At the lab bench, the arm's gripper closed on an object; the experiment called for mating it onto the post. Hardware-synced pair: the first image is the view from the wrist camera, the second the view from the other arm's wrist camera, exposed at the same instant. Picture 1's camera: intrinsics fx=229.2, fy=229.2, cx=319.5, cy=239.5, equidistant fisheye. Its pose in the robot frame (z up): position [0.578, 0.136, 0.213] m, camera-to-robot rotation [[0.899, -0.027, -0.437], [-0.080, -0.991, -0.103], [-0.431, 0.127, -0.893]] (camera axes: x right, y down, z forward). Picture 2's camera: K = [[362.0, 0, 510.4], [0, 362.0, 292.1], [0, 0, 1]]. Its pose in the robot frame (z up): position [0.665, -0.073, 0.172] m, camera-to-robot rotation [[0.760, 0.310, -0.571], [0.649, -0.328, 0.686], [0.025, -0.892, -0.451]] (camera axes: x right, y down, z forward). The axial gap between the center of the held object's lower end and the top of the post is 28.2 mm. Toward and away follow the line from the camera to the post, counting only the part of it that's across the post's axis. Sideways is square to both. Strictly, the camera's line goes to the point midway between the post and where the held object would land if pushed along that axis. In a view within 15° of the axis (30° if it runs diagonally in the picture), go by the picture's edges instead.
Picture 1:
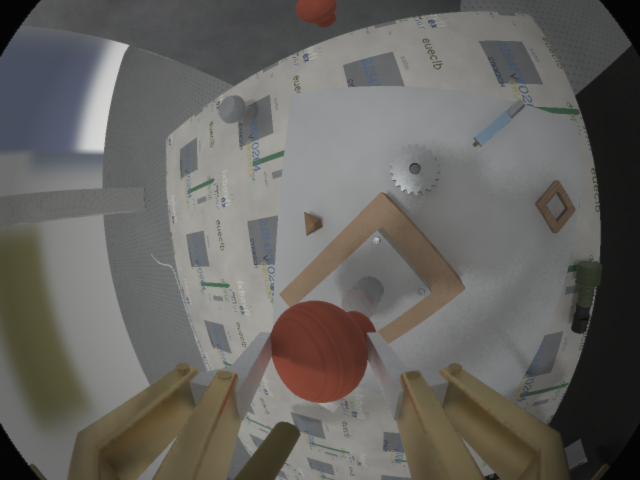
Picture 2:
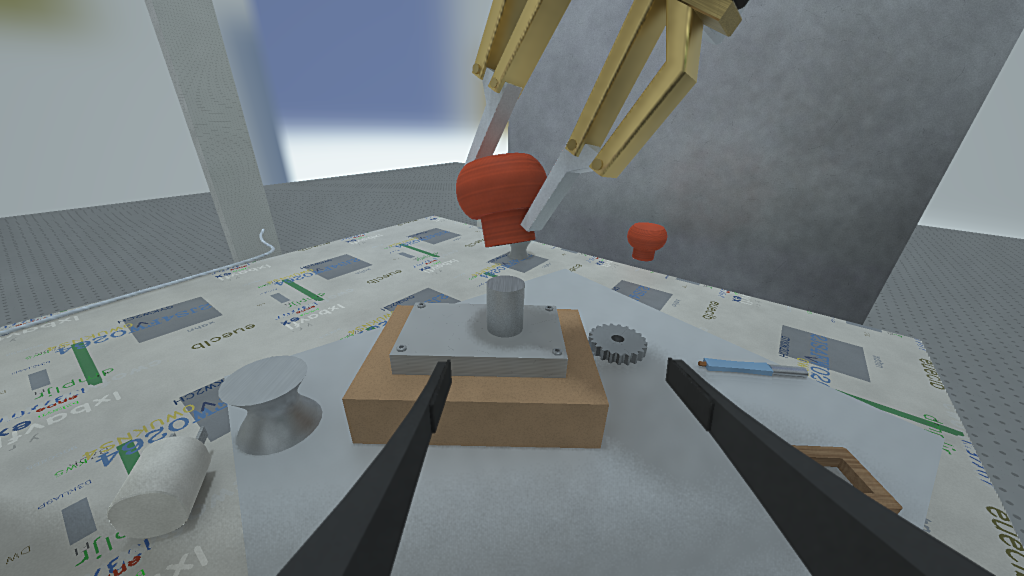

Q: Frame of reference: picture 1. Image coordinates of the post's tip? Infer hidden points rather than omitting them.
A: [358, 306]
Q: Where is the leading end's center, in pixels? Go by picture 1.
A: [356, 335]
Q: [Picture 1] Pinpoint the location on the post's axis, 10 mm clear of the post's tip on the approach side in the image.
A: [353, 312]
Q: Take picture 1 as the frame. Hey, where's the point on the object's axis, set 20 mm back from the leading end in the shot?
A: [330, 346]
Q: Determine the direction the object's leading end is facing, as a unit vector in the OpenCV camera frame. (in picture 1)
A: [0.73, 0.01, 0.69]
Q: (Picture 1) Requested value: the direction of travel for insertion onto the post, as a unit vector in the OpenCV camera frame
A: [0.43, -0.13, 0.89]
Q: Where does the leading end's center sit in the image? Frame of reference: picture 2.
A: [510, 243]
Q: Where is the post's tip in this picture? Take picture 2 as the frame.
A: [505, 283]
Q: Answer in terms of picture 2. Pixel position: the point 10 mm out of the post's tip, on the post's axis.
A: [506, 267]
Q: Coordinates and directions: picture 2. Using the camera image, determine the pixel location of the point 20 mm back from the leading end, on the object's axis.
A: [504, 206]
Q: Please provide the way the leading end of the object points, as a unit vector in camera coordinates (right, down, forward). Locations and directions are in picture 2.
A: [0.16, 0.98, 0.12]
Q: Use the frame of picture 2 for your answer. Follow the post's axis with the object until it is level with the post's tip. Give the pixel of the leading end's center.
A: [509, 289]
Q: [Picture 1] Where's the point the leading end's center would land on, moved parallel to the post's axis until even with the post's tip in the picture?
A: [369, 313]
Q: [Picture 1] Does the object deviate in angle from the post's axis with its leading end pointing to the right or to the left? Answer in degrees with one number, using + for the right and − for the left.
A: 22
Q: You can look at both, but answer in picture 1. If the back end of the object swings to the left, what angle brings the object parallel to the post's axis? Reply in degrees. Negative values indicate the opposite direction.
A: -22
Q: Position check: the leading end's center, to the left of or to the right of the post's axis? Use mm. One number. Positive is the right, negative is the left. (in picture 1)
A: 9.0
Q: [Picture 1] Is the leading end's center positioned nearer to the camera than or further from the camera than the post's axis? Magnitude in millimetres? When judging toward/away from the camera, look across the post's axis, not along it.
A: 0.6 mm further
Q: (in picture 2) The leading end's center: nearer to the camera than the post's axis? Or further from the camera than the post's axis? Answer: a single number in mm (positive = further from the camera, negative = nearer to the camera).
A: -8.8
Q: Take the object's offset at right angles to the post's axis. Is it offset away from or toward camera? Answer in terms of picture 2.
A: Toward
